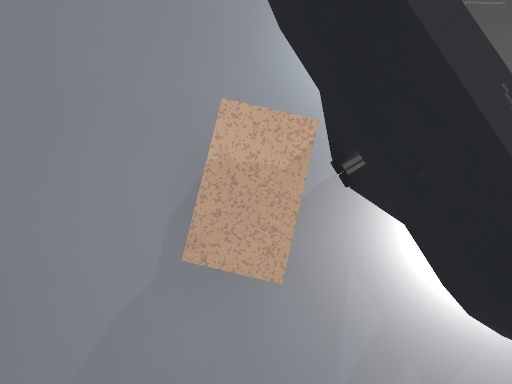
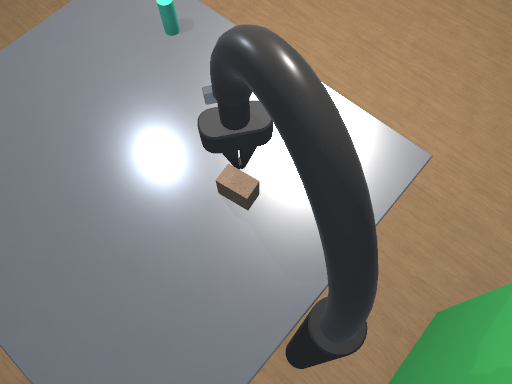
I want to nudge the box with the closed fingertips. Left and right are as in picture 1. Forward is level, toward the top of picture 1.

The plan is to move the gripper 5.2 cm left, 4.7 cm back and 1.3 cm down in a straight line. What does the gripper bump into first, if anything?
The box
